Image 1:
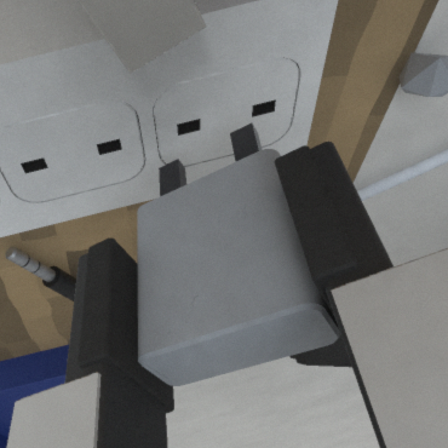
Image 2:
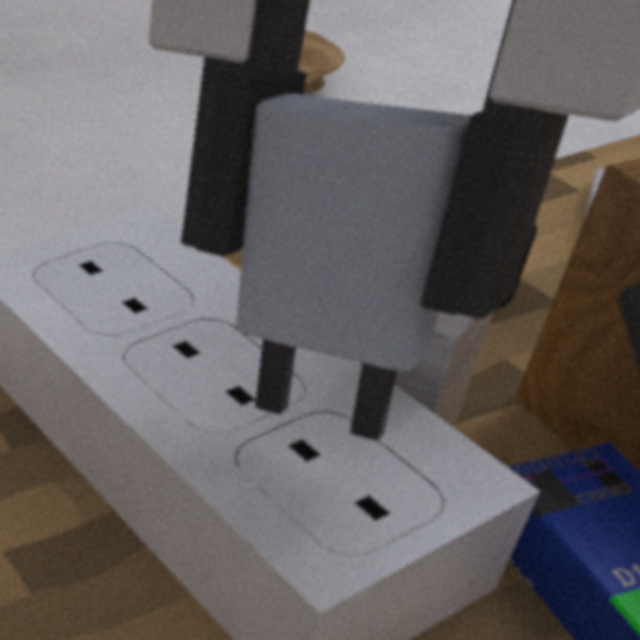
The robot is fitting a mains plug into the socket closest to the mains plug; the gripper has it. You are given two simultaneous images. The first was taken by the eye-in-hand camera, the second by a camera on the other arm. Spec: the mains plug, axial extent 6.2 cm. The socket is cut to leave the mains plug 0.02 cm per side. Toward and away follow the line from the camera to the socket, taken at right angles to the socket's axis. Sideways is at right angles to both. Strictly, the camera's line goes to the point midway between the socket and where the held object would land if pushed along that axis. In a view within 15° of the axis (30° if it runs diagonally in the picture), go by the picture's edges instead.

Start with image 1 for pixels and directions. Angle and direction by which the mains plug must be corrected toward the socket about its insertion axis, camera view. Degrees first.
25° clockwise
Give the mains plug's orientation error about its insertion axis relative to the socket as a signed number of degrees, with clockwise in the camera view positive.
-25°
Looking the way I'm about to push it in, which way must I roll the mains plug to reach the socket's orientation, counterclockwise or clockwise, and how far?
Clockwise, 25°.
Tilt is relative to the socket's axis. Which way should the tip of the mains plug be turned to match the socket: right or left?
Left
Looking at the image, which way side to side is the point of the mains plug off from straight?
Right
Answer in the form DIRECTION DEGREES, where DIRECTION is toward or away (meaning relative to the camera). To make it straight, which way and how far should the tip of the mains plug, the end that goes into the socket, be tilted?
toward 11
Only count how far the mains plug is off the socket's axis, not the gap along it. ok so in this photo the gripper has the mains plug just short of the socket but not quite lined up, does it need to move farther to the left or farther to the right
farther to the right
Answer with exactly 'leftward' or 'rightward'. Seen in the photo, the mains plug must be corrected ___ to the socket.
rightward
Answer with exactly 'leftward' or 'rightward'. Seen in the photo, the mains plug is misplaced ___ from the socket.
leftward
